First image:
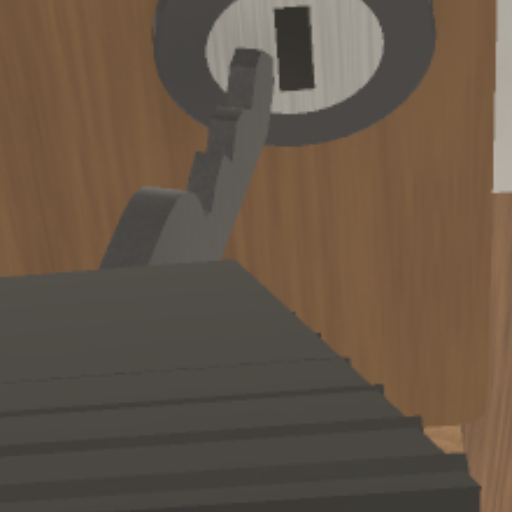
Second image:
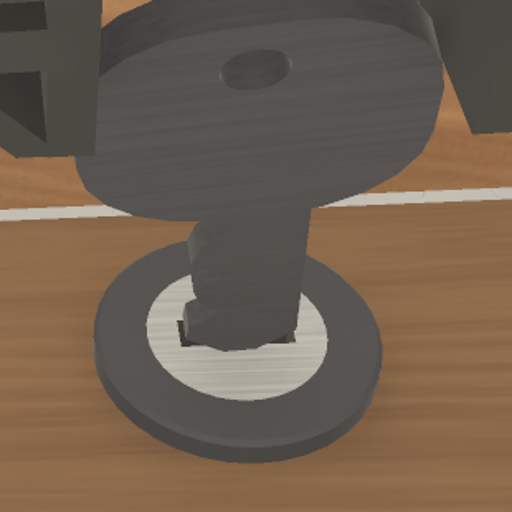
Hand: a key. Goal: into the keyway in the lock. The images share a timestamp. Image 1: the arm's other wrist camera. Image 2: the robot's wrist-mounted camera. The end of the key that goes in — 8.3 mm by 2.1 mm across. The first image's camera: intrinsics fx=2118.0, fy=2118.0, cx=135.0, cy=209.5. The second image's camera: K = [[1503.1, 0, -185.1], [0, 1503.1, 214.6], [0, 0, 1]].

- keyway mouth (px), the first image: [294, 49]
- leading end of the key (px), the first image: [260, 68]
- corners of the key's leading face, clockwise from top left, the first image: [247, 54], [272, 57], [274, 82], [249, 79]
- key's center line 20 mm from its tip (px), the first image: [197, 230]
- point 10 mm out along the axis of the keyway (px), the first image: [302, 135]
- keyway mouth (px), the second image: [235, 331]
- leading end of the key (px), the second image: [238, 338]
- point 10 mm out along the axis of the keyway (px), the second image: [246, 246]
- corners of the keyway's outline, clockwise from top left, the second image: [176, 320], [289, 316], [296, 343], [181, 347]
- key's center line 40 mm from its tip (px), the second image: [251, 44]
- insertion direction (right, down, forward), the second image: [0.11, 0.72, 0.69]
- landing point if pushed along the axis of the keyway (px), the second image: [235, 358]
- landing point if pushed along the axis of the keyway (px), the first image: [259, 48]
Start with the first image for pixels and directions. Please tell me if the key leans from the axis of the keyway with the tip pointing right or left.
right
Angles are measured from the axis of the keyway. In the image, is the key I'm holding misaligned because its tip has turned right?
Yes
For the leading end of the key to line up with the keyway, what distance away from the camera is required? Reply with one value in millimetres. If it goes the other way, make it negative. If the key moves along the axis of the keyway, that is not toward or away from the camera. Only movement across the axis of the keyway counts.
0
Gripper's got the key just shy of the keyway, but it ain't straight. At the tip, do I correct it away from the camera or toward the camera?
Toward
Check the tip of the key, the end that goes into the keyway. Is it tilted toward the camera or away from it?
Away from it
